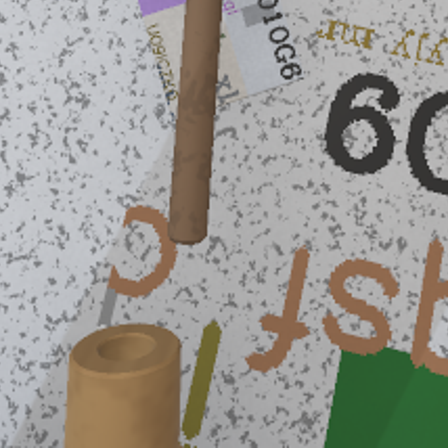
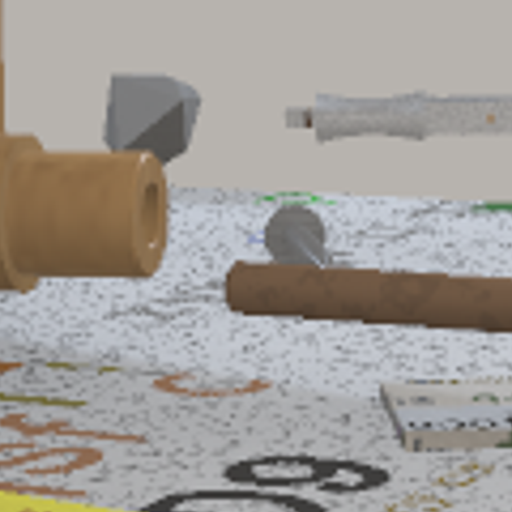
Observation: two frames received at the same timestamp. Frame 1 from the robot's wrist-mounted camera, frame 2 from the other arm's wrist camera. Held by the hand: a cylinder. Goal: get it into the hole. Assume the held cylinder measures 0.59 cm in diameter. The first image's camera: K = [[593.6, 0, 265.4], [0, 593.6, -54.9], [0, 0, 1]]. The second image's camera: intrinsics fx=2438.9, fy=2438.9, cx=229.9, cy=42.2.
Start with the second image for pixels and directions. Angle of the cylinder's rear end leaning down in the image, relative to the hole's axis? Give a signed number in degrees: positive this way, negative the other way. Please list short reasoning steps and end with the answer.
Leading end at (230, 287)
30 mm back along its center line: (495, 304)
If it were straight, that would be at (498, 293)
The difference has a component of 11.2 px down in the image
At about 9.33 px/mm, that's 11.2 / 9.33 = 1.2 mm
Its rear end leans asin(1.2 / 30) = 2° that way, so its leading end points up in the image
=> 2
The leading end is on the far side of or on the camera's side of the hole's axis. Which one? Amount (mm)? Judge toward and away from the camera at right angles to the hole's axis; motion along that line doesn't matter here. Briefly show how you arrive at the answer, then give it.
The second image: leading end at (230, 287), hole at (151, 215)
The first image: leading end at (186, 240), hole at (126, 346)
Let g be the gap along the axis, d the offset away from the second image's camera, and s the offset downward in the second image
s ≈ 7.9 mm
In the second image it looks 8.9 mm out along the axis: 0.95 g + 0.3 d = 8.9
In the first image it looks 8.1 mm across the axis (right is positive): -0.93 d + 0.37 s = 8.1
Solving: g = 11.1 mm, d = -5.6 mm
=> camera's side, 5.6 mm
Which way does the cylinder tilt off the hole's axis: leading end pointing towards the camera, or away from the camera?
away
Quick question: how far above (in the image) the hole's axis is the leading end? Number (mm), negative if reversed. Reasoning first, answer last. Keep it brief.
Leading end at (230, 287), hole at (151, 215)
Gap along the axis ≈ 11.2 mm
Pushed straight in, it lands at (135, 284)
Its miss has a component of 69.9 px down in the image
Scale that way ≈ 8.83 px/mm
Offset = 69.9 / 8.83 = 7.9 mm
=> -7.9
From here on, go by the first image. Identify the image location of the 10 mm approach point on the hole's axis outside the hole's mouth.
(129, 265)
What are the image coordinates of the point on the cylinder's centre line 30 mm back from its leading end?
(201, 36)
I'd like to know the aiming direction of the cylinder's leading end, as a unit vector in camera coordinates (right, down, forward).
[-0.05, 0.98, -0.21]
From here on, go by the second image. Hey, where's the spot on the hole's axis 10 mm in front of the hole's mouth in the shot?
(235, 216)
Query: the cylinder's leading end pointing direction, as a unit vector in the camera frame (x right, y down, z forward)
[-0.95, -0.03, 0.31]
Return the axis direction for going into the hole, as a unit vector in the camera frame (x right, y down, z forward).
[-0.96, 0.00, 0.27]
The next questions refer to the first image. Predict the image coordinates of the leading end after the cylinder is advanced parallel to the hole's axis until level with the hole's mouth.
(184, 323)
